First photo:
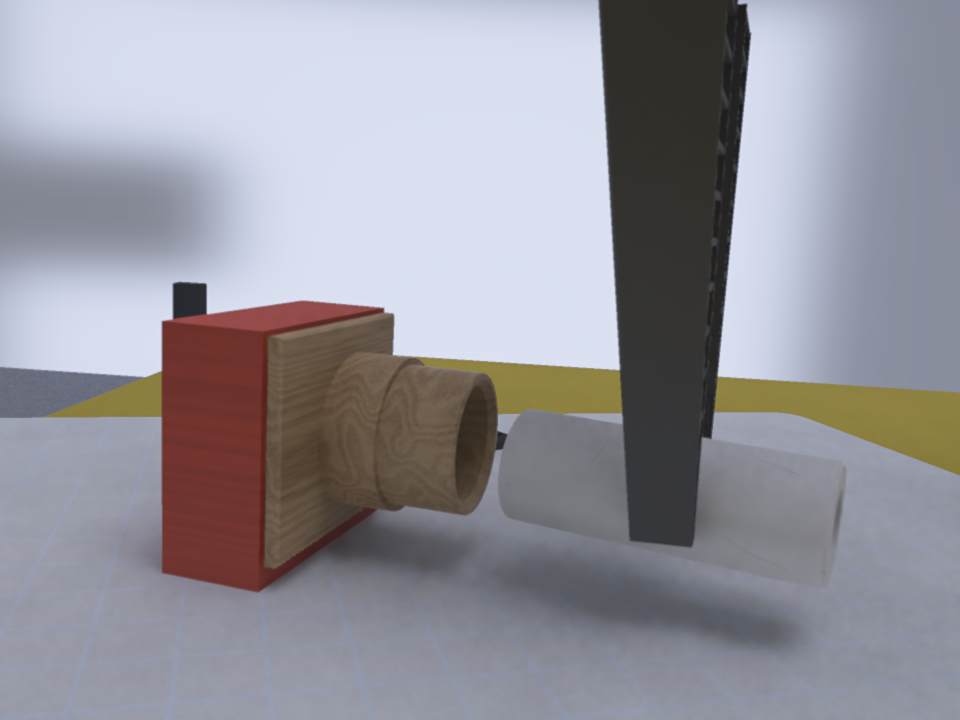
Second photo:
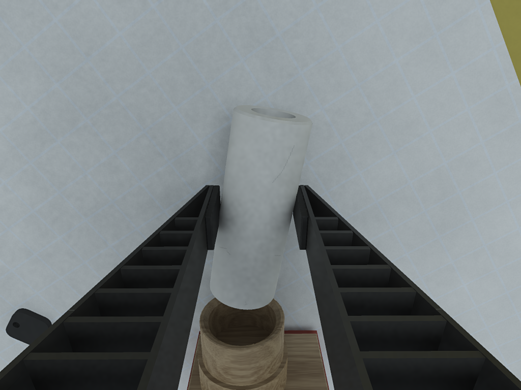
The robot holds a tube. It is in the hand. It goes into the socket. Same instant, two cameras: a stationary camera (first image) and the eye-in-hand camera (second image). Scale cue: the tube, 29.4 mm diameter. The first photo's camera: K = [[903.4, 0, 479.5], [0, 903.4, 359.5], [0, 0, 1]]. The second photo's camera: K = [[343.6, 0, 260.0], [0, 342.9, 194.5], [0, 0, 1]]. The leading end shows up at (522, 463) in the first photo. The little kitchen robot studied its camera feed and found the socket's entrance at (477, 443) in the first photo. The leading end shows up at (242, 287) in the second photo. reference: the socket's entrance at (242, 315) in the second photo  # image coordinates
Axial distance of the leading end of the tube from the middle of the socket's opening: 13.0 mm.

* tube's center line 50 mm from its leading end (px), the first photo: (712, 501)
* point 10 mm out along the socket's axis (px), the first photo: (512, 448)
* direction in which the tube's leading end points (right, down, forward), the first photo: [-0.88, -0.13, 0.45]
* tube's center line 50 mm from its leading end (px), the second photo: (260, 183)
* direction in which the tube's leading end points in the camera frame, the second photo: [-0.16, 0.92, 0.37]
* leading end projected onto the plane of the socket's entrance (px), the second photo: (243, 310)
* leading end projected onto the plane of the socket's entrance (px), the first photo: (476, 457)
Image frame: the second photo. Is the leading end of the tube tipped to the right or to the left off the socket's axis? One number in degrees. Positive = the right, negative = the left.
-9
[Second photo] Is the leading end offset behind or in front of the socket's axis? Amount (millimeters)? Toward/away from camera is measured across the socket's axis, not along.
behind, 3.6 mm
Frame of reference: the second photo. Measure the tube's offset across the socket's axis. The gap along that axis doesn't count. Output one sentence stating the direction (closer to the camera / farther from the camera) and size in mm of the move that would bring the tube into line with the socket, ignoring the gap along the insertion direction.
Move it 3.6 mm closer to the camera.
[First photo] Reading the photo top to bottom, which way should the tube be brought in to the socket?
Toward the top
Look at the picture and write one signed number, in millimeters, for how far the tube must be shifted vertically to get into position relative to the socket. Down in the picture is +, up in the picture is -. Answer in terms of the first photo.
-3.6 mm
